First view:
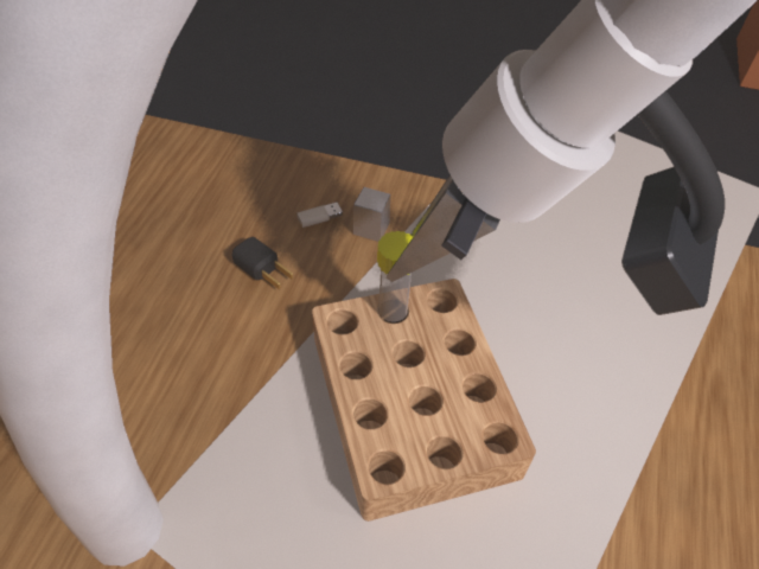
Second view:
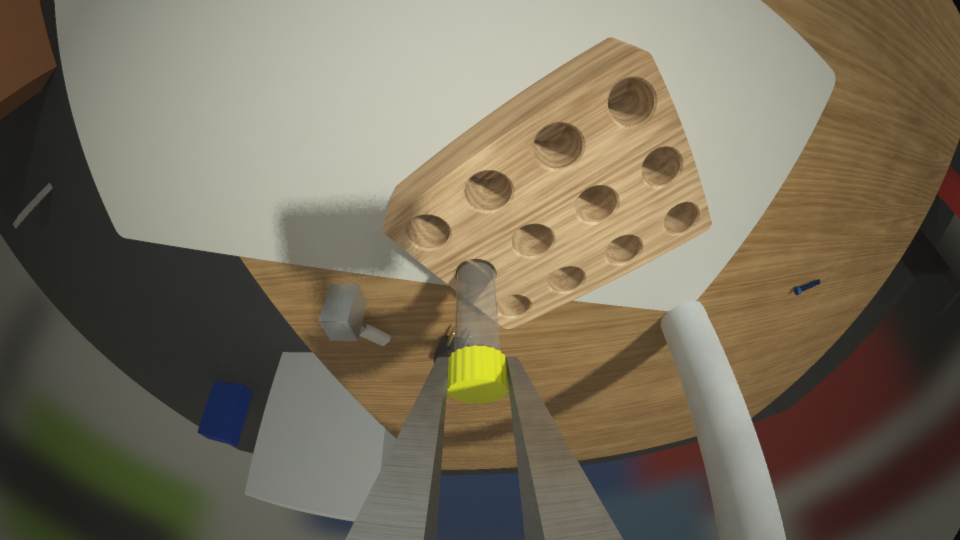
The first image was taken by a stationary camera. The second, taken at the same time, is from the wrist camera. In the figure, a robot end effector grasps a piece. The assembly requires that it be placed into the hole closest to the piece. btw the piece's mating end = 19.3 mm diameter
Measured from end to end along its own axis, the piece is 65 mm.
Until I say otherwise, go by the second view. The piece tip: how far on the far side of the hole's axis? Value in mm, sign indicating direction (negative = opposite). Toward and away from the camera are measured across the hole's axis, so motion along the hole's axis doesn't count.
0.0
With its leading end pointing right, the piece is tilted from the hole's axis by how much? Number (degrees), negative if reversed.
0
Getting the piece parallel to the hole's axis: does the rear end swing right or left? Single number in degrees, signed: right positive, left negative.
0
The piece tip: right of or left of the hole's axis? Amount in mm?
Right, 0.3 mm
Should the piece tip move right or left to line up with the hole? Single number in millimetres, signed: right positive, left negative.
-0.3
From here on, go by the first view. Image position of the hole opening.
(393, 310)
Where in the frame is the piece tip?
(392, 310)
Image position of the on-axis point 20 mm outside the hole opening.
(394, 292)
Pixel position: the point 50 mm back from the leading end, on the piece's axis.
(396, 262)
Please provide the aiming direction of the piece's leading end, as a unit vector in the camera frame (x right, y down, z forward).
[-0.03, 0.62, 0.78]
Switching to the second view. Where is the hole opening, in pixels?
(475, 274)
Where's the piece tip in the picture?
(476, 274)
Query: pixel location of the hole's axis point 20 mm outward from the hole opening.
(475, 304)
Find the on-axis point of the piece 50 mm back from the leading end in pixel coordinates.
(477, 360)
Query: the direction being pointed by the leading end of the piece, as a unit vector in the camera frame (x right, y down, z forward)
[0.00, -0.71, 0.71]
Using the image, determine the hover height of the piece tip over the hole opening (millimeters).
0.2 mm
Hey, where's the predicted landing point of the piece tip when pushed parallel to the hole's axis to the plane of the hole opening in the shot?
(476, 274)
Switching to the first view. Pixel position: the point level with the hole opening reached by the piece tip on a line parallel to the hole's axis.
(392, 310)
